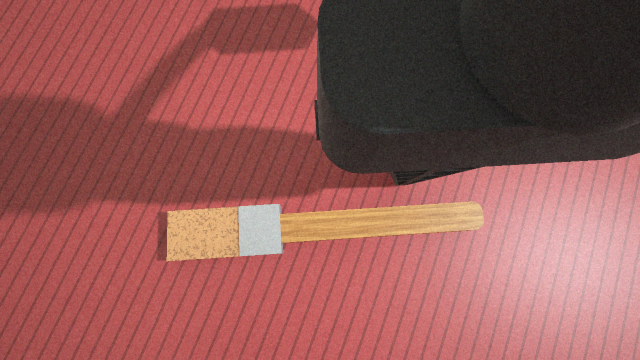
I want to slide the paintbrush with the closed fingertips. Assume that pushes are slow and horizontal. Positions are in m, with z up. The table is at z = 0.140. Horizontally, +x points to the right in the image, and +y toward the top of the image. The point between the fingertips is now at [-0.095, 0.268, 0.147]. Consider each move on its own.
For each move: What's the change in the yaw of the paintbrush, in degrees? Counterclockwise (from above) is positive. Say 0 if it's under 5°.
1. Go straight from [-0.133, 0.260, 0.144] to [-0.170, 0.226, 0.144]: 0
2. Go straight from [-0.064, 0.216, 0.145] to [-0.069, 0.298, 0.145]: 29
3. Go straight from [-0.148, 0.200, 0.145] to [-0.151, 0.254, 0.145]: 17
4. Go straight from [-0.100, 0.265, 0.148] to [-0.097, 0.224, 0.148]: -15
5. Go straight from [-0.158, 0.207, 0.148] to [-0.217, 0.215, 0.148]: 0
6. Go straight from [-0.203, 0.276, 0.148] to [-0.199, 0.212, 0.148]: 21
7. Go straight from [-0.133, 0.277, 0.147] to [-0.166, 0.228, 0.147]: 0
